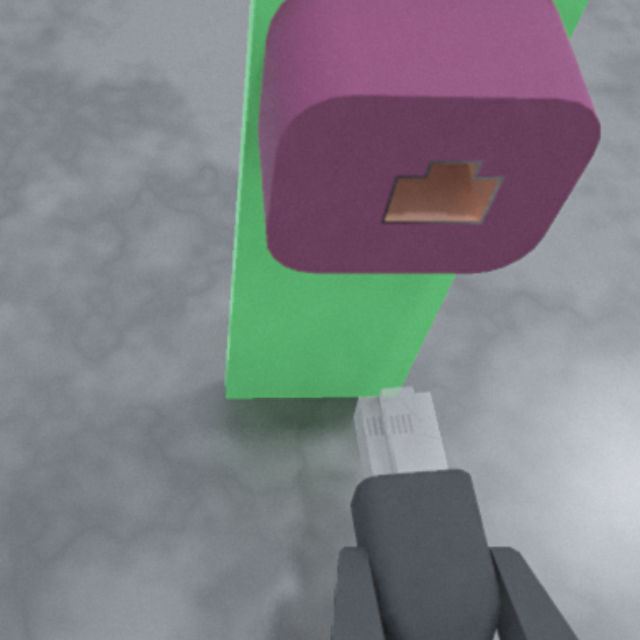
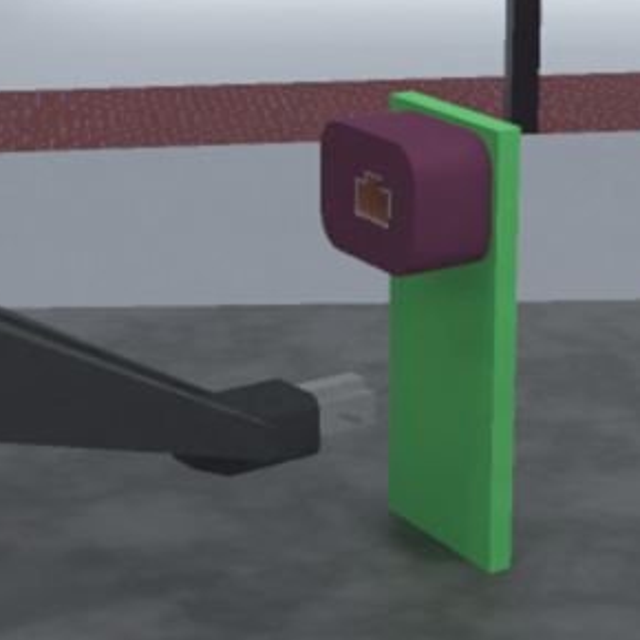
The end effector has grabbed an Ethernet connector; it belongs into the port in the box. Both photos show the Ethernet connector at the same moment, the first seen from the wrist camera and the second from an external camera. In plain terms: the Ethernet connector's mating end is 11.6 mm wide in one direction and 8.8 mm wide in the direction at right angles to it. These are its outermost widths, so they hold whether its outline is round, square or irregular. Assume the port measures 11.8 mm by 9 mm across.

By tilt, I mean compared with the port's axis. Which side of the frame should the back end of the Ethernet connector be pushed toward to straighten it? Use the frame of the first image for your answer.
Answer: Left
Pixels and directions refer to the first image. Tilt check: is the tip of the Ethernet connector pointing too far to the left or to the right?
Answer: left
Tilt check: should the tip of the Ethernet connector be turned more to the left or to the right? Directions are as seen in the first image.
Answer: right
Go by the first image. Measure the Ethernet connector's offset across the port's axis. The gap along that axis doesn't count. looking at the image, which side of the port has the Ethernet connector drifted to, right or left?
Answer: left
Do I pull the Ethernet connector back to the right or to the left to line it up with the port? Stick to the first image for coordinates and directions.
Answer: right
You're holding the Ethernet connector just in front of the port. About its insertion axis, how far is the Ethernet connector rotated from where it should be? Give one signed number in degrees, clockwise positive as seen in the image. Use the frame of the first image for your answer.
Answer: -3.4°
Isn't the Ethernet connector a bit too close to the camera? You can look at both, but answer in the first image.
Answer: No
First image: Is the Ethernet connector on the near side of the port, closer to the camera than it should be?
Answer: No
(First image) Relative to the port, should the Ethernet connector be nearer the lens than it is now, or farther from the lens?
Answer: Nearer
